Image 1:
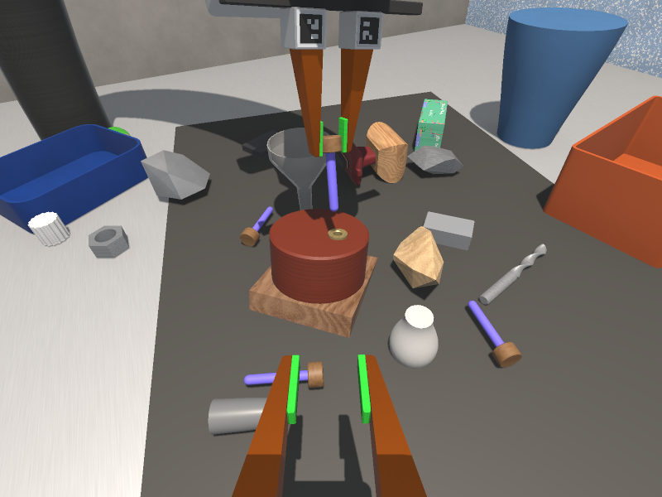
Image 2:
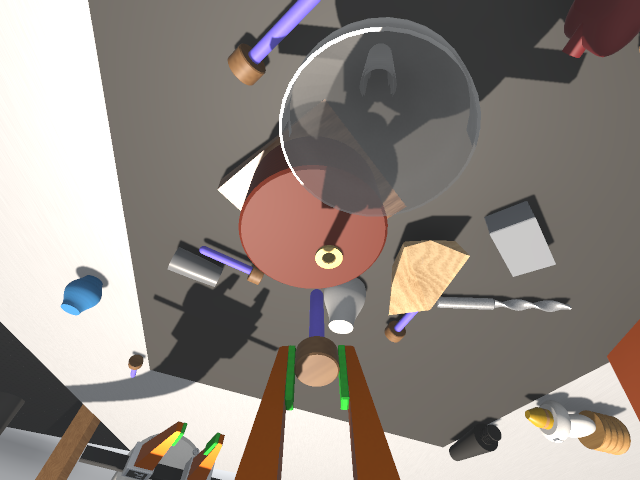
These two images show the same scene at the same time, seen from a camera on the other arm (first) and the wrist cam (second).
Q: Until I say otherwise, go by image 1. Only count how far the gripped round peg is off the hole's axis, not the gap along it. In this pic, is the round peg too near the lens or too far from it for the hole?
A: Too near
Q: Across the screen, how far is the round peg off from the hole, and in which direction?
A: 3.0 mm to the left
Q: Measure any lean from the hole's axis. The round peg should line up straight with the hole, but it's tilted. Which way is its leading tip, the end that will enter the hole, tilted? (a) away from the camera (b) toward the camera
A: b
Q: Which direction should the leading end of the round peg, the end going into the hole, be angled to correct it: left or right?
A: left
